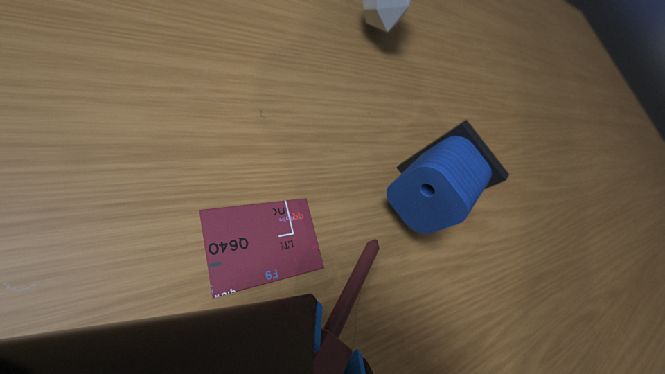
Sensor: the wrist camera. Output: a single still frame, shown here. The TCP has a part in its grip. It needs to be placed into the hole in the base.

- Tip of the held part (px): (375, 240)
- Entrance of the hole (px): (427, 190)
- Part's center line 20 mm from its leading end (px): (355, 282)
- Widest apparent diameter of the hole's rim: 14 px
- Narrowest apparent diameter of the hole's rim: 11 px
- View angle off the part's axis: 52°
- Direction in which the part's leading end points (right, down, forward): [0.45, -0.61, 0.65]
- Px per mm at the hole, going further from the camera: 1.9
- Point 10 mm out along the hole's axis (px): (416, 202)
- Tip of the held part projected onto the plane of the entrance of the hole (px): (413, 197)

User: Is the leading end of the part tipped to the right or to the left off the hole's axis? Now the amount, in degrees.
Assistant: 12° left

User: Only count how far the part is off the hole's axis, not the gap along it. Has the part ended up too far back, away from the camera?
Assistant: Yes

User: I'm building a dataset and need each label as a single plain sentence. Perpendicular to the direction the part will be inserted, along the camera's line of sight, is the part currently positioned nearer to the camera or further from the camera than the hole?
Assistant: It is positioned further from the camera.

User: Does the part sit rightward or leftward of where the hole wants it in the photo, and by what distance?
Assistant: Leftward, 2 mm
